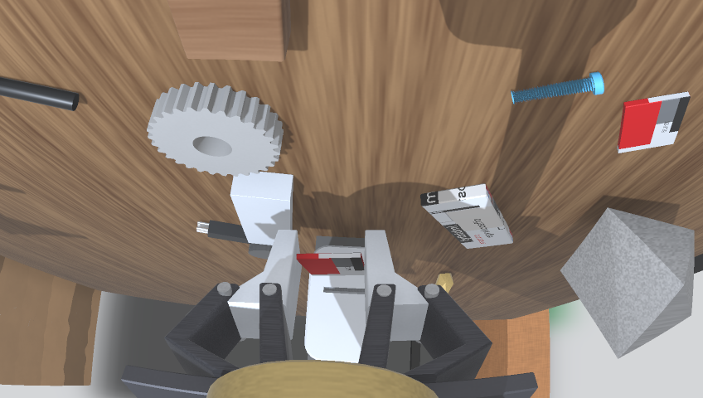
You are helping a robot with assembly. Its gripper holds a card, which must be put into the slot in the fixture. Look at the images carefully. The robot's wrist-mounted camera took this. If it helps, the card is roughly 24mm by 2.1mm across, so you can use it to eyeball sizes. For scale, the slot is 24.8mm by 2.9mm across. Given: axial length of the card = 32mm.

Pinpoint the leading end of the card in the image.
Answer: [339, 273]
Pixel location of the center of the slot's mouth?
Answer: [348, 290]
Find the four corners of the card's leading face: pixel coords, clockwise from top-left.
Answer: [312, 271], [366, 270], [366, 275], [312, 275]
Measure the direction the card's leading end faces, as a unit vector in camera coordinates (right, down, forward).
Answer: [0.09, 0.38, 0.92]
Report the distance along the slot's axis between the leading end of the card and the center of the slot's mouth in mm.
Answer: Can't tell exactly from nearly end-on: roughly 5 to 26 mm. A side view would settle it.
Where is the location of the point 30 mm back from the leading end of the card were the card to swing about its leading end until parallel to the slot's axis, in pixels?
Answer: [336, 257]
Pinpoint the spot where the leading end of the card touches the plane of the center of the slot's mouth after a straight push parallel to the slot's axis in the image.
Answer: [340, 282]
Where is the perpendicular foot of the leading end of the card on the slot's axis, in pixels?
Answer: [347, 283]
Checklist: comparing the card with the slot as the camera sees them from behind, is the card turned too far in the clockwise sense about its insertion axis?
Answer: No
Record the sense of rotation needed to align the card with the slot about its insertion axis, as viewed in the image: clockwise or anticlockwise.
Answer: clockwise
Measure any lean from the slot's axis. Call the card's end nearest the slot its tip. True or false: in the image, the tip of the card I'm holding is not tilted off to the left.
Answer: True
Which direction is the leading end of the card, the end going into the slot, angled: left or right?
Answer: right
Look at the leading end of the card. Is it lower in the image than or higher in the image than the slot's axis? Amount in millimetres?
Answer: higher, 4.3 mm
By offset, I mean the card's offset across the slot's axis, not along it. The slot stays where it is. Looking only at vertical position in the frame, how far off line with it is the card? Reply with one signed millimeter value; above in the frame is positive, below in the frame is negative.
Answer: +4.3 mm
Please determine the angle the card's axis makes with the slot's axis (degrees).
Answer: 5 degrees
